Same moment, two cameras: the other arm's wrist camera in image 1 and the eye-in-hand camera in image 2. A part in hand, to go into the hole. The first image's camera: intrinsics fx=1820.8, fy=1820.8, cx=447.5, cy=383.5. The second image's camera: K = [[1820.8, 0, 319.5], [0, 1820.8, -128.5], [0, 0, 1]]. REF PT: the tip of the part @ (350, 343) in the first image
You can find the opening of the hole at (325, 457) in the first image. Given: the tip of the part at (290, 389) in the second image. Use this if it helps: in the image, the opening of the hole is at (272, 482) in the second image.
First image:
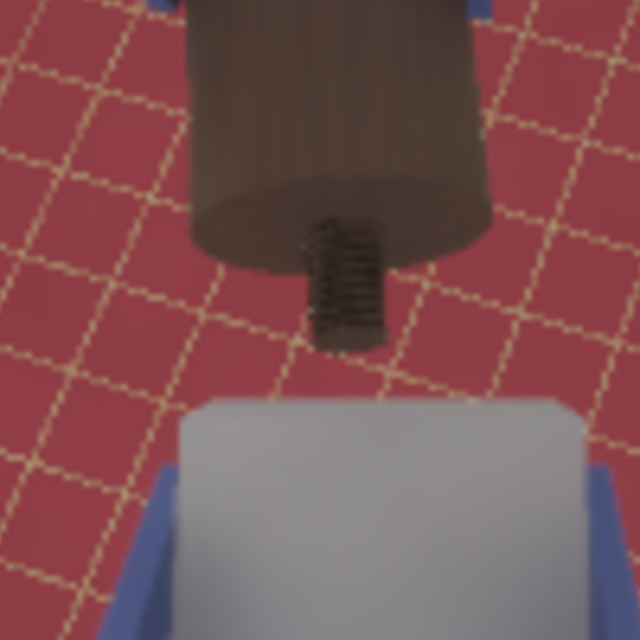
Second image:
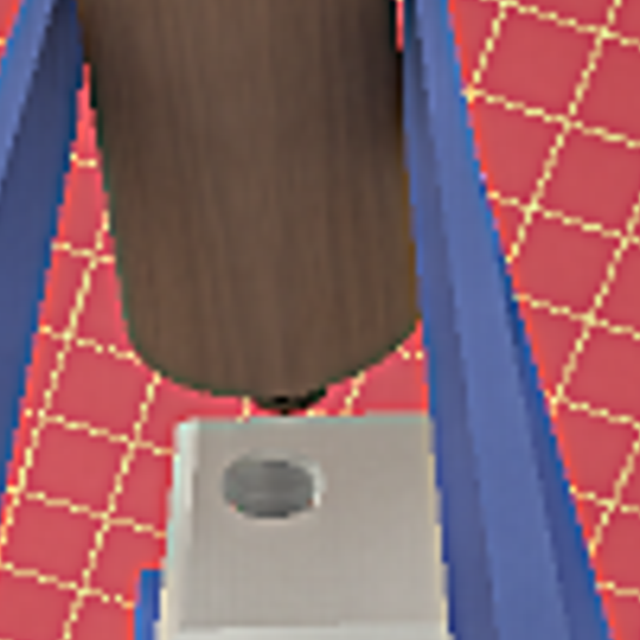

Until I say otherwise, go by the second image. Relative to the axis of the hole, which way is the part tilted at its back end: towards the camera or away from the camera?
Towards

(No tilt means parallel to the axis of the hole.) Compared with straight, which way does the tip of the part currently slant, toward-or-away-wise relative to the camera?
Away from the camera

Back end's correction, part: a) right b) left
a

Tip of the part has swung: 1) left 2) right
2

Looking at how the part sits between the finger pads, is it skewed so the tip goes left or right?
Right
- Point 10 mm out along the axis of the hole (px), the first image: (327, 357)
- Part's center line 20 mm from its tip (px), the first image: (337, 151)
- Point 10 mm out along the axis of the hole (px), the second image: (269, 402)
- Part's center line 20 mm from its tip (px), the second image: (267, 224)
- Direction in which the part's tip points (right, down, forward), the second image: [0.10, 0.91, 0.41]
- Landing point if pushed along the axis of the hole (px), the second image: (293, 481)
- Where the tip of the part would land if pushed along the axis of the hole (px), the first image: (348, 457)
